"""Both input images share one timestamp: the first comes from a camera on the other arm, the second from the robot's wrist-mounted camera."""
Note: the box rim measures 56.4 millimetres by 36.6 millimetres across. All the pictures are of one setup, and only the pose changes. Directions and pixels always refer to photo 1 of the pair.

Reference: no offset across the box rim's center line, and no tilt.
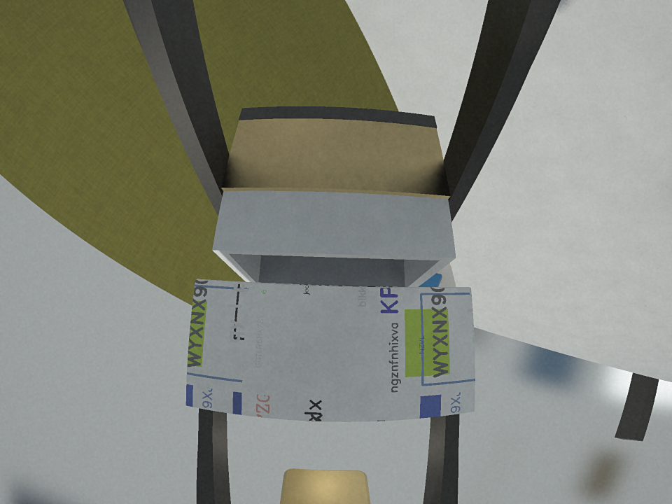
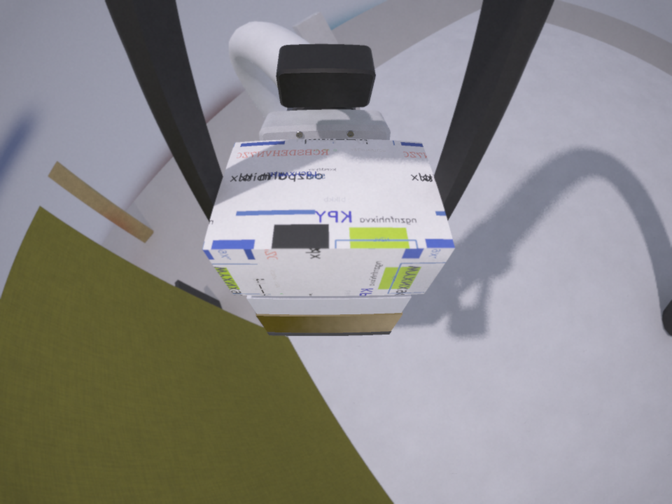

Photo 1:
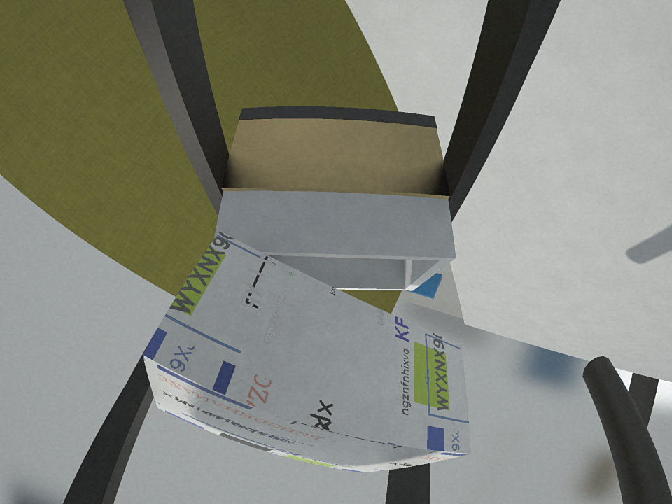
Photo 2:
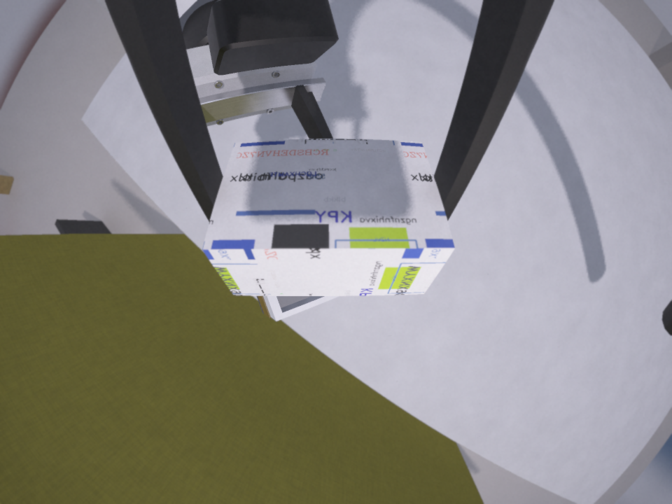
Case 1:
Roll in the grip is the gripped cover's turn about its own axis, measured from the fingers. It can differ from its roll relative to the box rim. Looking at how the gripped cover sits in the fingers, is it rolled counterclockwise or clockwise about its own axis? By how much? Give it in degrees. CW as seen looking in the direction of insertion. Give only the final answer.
0°

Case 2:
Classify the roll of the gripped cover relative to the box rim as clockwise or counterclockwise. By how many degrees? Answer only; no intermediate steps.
24° clockwise

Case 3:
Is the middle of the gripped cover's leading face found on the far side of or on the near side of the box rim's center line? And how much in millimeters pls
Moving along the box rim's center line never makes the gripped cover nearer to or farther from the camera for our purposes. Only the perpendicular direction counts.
3.6 mm to the near side

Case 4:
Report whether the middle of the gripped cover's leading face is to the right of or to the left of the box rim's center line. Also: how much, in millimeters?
4.1 mm left

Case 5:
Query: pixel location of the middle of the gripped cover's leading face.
(315, 339)

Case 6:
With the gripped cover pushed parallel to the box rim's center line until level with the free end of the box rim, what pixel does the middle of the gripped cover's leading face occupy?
(318, 271)

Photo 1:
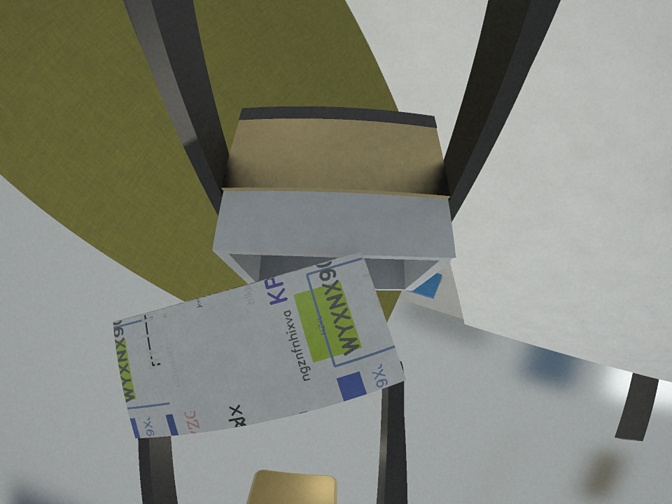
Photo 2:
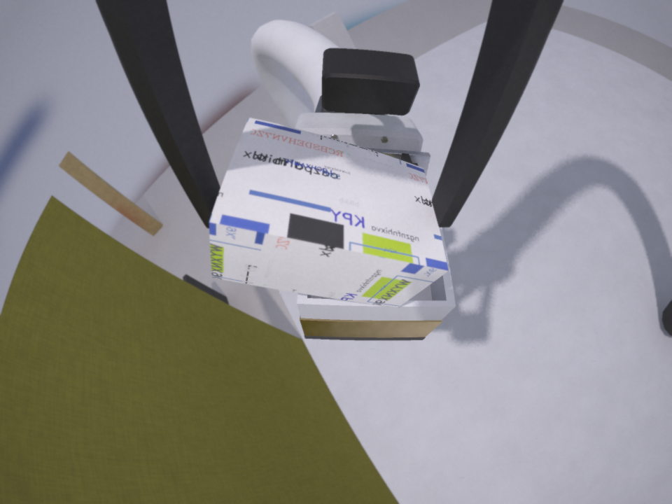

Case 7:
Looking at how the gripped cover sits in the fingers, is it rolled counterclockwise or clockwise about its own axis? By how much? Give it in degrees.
2° clockwise

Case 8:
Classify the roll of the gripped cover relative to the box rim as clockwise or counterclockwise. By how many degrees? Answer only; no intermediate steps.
1° counterclockwise

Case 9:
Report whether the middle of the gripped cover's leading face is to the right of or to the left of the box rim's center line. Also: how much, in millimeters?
22.9 mm left

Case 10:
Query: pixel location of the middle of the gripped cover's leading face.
(247, 307)

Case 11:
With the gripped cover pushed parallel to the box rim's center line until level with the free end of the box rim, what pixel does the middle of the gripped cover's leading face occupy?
(251, 271)

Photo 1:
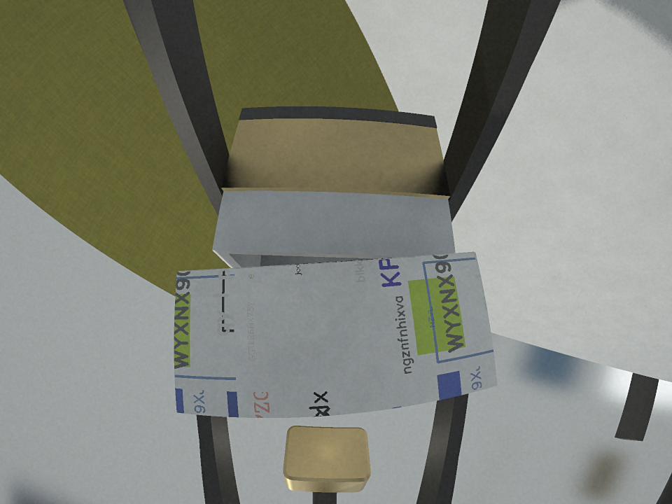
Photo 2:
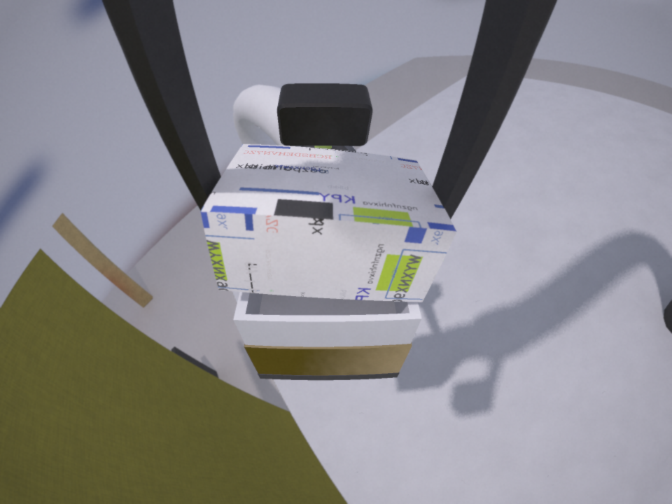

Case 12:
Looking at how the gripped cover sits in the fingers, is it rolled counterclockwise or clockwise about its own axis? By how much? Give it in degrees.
0°

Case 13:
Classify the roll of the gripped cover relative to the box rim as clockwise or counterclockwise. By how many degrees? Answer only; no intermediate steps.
0°

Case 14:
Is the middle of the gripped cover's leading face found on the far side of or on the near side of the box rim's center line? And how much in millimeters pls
6.6 mm to the near side

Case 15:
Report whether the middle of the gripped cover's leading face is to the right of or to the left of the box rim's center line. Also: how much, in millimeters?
1.3 mm left

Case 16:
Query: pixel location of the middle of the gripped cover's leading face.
(327, 287)

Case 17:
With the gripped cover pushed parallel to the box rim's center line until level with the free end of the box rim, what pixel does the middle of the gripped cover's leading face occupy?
(328, 268)

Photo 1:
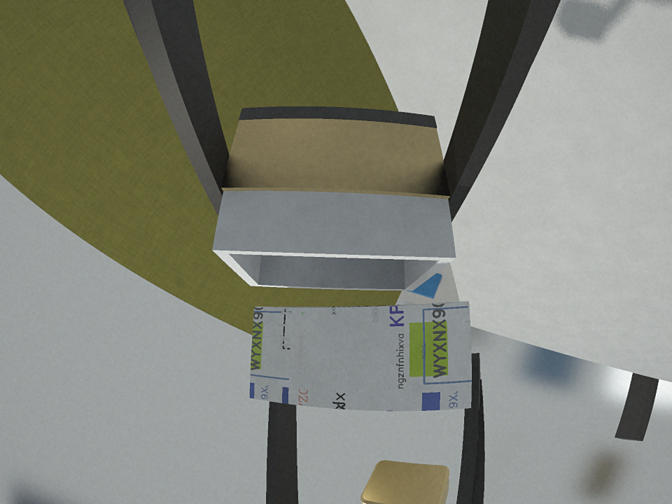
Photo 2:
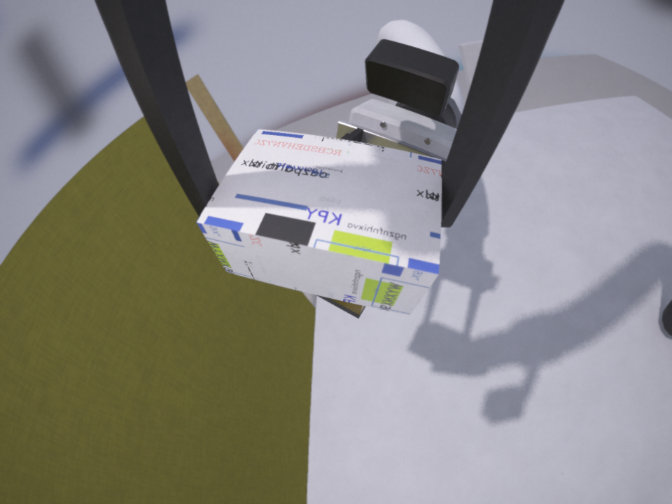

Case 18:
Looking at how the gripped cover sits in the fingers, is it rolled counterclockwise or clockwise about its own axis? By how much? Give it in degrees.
15° clockwise

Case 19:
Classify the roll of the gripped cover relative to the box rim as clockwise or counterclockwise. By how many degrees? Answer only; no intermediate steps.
17° counterclockwise

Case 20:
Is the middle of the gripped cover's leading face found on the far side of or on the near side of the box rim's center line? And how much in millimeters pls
18.7 mm to the far side

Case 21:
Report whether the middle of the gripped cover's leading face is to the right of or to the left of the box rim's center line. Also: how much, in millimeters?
10.1 mm right

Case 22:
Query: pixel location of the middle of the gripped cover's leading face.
(366, 315)

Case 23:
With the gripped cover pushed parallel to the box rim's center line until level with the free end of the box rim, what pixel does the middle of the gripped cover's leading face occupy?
(366, 289)
